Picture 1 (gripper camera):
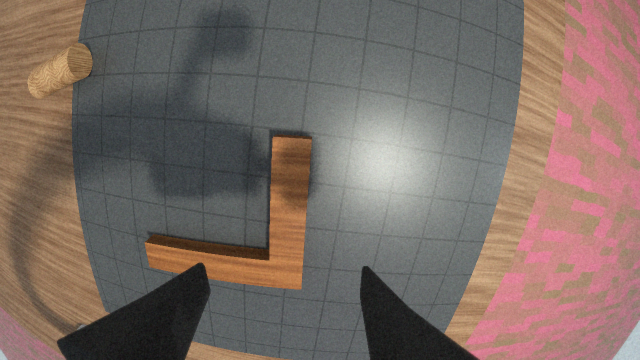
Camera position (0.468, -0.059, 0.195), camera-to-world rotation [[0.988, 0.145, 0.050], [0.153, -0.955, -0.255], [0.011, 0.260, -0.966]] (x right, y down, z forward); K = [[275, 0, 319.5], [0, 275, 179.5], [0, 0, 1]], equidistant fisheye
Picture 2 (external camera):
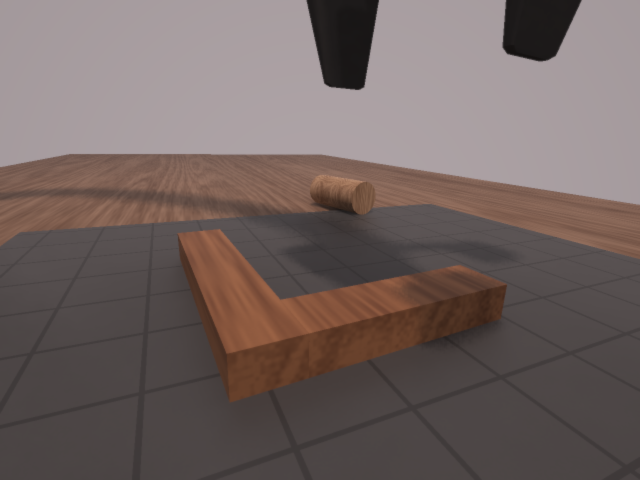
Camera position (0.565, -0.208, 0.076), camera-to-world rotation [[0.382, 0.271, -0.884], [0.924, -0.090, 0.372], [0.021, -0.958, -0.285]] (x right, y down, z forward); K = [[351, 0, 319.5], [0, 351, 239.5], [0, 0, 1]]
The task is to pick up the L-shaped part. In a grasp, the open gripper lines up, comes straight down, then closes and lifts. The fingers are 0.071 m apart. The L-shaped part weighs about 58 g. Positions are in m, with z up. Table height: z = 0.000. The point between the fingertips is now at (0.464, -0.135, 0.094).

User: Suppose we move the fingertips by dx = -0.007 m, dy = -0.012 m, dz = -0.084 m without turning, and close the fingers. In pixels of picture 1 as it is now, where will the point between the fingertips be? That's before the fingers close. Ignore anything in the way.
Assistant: (283, 226)

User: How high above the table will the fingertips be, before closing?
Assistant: 0.010 m

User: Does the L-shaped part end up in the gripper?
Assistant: Yes

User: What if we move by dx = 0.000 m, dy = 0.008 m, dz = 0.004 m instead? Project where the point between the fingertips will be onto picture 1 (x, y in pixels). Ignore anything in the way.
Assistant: (282, 273)

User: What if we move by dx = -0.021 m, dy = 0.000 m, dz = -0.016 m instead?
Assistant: (244, 256)
